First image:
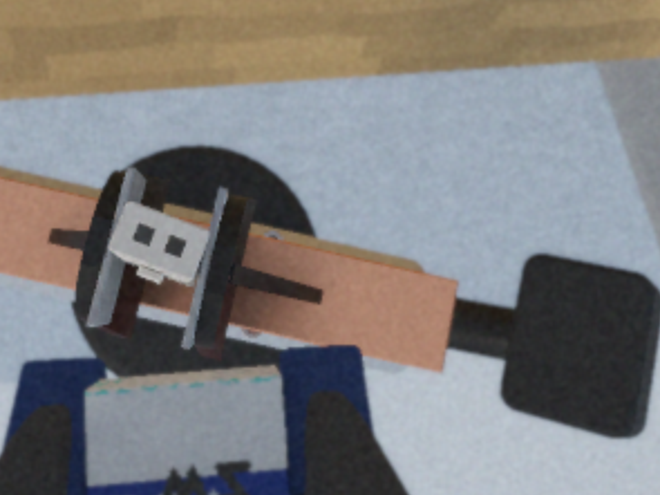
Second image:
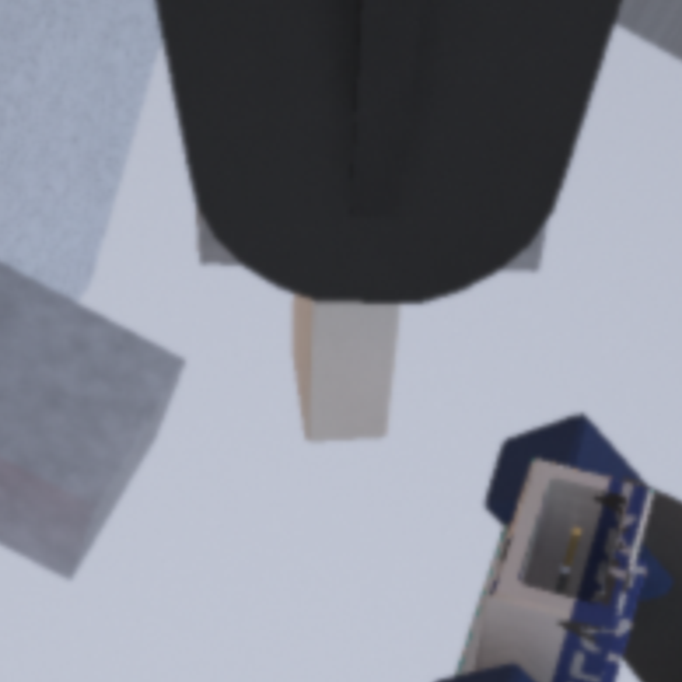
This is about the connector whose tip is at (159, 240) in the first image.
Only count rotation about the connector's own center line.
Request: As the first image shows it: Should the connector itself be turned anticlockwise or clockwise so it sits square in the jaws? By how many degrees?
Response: Anticlockwise, 7.4°
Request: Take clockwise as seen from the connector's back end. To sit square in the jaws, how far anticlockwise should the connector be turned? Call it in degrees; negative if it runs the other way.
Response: -7.4
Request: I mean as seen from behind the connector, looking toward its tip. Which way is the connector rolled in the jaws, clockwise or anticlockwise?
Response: Anticlockwise
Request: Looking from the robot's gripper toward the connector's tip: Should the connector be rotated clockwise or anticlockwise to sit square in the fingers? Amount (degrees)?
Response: Clockwise, 7.4°
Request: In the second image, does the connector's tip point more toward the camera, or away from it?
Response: Away
